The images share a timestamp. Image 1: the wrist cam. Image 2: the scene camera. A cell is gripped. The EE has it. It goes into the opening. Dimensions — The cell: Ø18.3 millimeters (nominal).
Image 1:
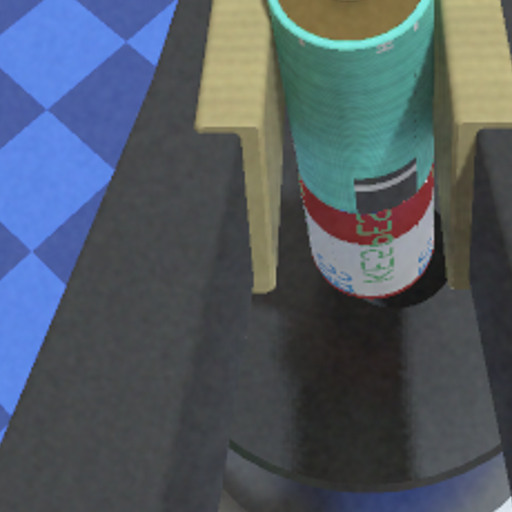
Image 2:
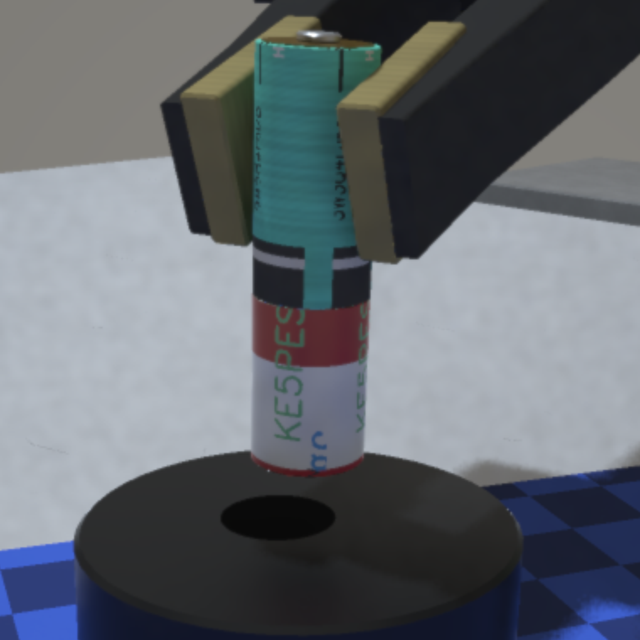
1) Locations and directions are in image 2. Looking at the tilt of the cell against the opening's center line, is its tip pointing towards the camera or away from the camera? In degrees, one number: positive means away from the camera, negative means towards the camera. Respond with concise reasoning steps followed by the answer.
If it were straight, the cell would be seen about 69° from end-on
It's seen about 67° from end-on
Its back end leans 69 - 67 = 2° towards the camera, so its tip points away from the camera
Answer: 2
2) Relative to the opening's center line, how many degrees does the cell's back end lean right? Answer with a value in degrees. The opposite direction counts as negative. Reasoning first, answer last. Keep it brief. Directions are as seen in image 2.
Tip at [307, 456]
50 mm back along its center line: [315, 145]
If it were straight, that would be at [311, 144]
The difference has a component of 4.3 px right
At about 6.71 px/mm, that's 4.3 / 6.71 = 0.6 mm
Its back end leans asin(0.6 / 50) = 1° that way, so its tip points left
Answer: 1
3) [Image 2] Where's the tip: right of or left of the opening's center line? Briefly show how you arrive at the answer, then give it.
Tip at [307, 456], opening at [278, 516]
Gap along the axis ≈ 10.2 mm
Pushed straight in, it lands at [306, 514]
Its miss has a component of 28.4 px right
Scale that way ≈ 6.13 px/mm
Offset = 28.4 / 6.13 = 4.6 mm
Answer: right
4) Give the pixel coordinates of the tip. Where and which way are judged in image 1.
[372, 241]
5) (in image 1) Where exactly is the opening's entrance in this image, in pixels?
[395, 250]
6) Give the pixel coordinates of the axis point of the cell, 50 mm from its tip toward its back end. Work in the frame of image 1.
[356, 54]
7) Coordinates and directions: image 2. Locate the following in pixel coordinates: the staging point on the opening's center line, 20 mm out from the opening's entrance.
[278, 400]
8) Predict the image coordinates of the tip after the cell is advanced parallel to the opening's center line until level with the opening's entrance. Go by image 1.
[372, 268]
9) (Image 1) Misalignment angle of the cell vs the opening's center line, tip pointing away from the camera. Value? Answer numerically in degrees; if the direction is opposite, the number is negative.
-1
